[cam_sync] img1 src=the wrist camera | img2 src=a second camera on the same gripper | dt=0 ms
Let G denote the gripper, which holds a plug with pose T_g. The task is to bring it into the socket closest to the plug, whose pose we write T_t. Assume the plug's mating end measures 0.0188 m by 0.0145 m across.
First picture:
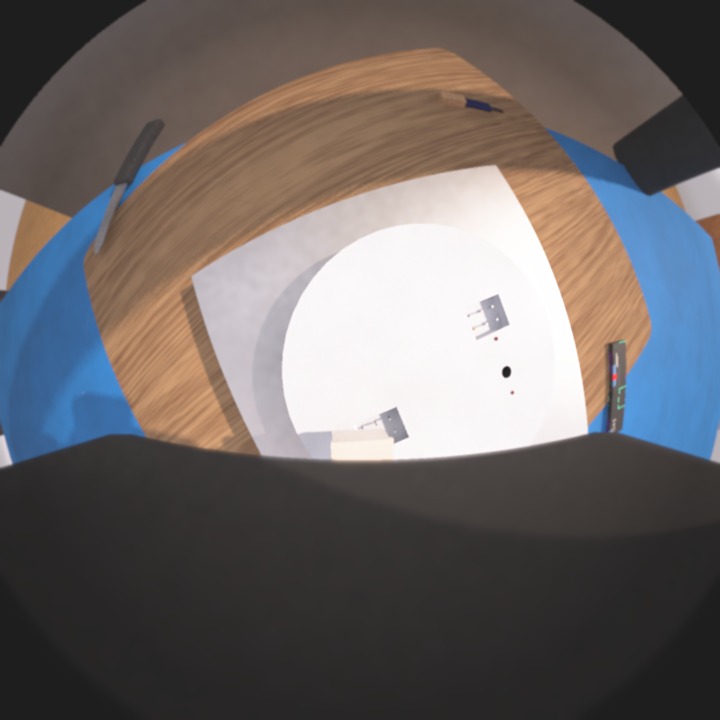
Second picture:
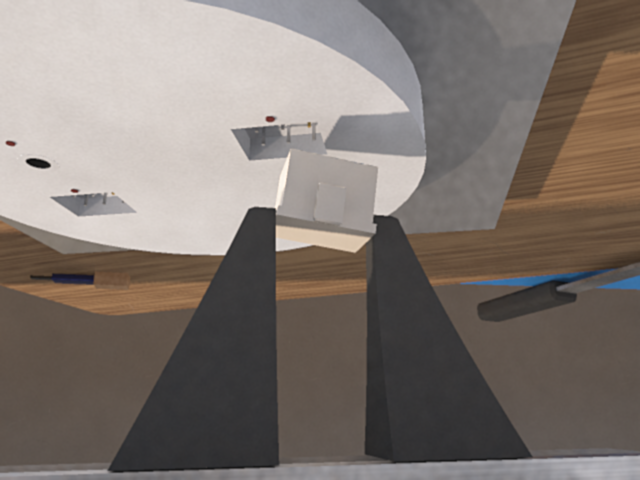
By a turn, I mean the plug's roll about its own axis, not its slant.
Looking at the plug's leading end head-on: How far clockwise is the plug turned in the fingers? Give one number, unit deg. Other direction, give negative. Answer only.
1.3
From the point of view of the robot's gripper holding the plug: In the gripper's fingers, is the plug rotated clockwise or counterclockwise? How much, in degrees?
1.3° counterclockwise
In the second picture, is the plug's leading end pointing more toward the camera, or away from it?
Away
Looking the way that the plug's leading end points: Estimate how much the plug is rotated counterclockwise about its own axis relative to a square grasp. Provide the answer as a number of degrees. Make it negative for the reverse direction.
1.3
